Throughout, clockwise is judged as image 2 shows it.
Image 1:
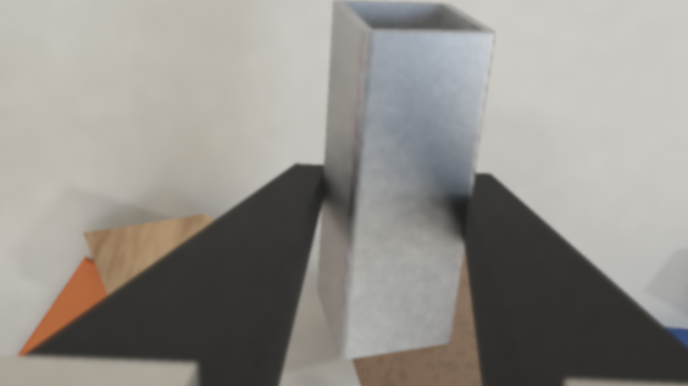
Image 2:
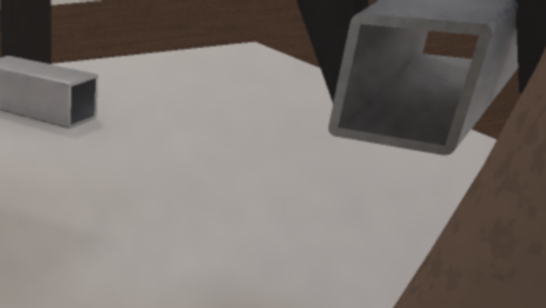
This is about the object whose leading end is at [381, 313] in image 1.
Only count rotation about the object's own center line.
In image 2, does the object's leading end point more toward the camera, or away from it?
Toward

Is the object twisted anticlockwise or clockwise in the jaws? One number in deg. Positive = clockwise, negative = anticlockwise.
19
